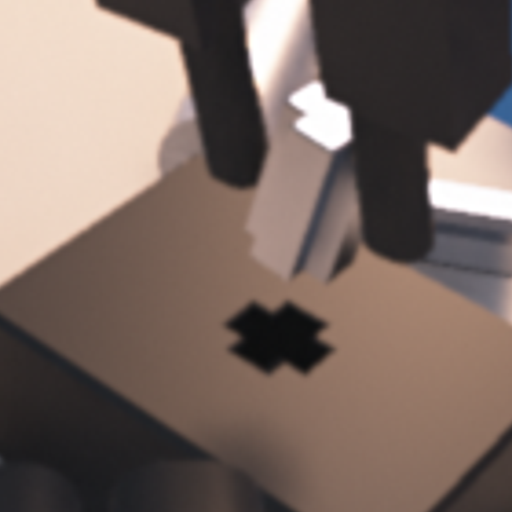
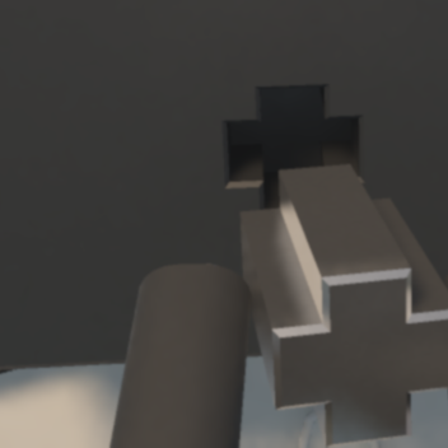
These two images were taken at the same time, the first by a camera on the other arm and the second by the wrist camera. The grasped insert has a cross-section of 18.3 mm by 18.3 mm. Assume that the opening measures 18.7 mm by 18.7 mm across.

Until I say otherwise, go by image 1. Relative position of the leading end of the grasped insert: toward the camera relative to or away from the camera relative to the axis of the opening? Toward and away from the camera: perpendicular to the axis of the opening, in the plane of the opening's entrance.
Toward

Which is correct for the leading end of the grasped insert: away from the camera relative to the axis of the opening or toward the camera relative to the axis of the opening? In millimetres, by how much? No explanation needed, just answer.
Toward, 1.9 mm

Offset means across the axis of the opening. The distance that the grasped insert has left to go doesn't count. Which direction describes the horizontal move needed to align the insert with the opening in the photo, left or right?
Left

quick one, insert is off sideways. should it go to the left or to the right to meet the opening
to the left

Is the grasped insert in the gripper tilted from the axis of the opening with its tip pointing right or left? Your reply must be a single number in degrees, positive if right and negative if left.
-7

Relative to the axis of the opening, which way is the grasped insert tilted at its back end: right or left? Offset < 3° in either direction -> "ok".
Right

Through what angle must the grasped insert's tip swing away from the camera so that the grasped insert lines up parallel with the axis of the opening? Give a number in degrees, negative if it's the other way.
-1

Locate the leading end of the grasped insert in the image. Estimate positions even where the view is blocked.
(298, 249)

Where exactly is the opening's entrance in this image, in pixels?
(278, 336)

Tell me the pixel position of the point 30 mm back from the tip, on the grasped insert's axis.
(342, 118)

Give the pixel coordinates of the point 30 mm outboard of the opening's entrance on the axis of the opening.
(298, 214)

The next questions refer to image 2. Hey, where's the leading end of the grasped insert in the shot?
(315, 235)

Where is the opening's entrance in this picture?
(294, 151)

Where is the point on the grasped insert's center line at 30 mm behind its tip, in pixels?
(368, 361)

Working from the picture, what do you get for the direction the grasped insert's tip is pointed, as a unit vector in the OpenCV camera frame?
[-0.18, -0.27, 0.95]

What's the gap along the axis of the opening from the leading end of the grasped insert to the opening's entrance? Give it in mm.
23.8 mm

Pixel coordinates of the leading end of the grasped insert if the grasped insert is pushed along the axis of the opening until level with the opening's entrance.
(306, 159)

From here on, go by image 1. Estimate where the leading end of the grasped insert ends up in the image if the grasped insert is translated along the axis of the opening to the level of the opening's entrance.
(281, 344)

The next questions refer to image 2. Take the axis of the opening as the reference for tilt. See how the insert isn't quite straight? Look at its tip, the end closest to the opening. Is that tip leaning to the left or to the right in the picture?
Left

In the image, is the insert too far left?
No

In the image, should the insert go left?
Yes
